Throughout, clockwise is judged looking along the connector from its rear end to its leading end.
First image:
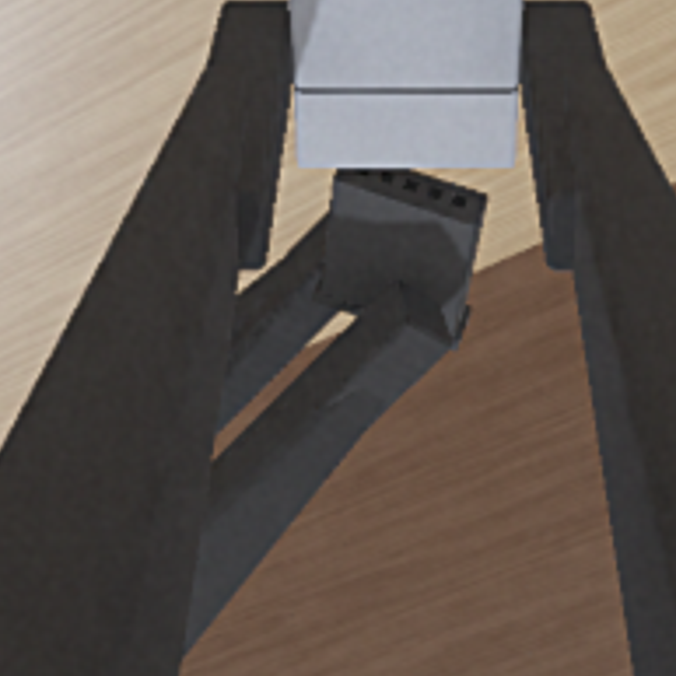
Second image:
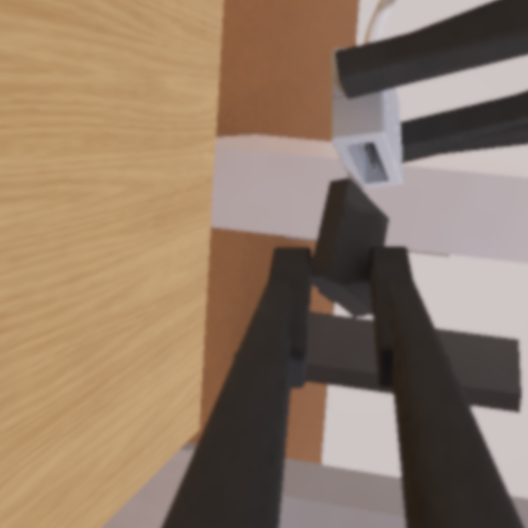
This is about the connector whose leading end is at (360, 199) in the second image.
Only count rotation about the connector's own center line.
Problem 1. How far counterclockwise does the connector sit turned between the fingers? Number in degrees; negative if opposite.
31
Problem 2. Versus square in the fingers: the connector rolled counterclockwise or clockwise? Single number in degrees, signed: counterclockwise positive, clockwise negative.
31
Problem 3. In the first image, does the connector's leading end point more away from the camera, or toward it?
toward
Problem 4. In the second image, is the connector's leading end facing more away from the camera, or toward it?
away
